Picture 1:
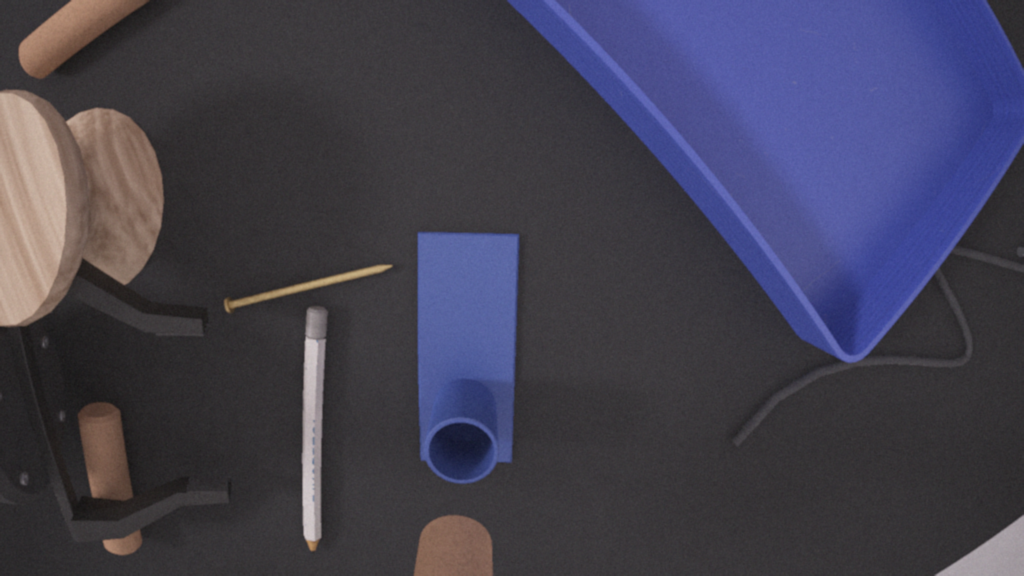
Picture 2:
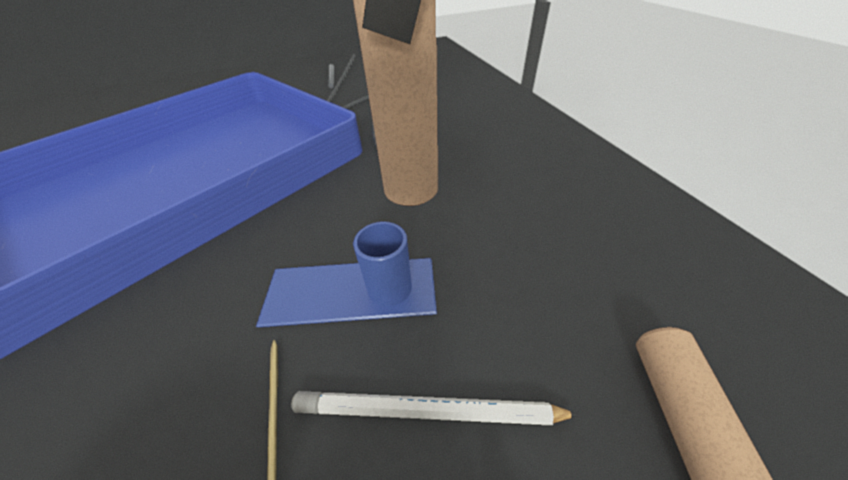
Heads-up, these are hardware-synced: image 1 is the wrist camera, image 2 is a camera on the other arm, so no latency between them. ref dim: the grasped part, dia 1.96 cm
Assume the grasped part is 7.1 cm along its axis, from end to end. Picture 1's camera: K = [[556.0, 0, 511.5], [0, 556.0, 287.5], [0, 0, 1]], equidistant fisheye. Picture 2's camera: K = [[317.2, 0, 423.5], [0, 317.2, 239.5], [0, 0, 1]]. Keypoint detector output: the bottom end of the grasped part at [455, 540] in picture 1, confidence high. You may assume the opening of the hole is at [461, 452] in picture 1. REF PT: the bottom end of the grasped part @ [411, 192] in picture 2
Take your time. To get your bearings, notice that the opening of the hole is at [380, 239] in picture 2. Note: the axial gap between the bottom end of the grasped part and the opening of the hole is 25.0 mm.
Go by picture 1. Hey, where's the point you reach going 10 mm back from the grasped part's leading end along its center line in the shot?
[454, 562]

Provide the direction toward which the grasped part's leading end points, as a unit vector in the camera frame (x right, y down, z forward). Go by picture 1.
[-0.05, -0.18, 0.98]

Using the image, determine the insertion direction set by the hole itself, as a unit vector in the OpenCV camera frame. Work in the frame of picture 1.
[-0.05, -0.18, 0.98]

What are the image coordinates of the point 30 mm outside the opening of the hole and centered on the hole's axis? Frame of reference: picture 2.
[368, 182]

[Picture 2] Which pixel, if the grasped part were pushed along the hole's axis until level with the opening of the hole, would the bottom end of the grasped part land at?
[415, 238]

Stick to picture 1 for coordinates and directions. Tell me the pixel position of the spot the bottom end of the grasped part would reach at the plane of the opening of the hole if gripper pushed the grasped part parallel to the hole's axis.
[459, 494]

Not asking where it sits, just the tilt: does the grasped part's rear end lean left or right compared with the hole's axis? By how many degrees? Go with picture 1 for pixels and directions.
0 deg

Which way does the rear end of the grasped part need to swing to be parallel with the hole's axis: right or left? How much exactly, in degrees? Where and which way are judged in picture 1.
0 deg

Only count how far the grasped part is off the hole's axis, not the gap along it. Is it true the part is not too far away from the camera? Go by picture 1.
No

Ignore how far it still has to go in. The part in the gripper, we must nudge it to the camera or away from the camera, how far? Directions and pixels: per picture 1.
To the camera, 15.2 mm.

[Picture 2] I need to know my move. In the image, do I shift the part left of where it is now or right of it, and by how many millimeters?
Left of it, 15.1 mm
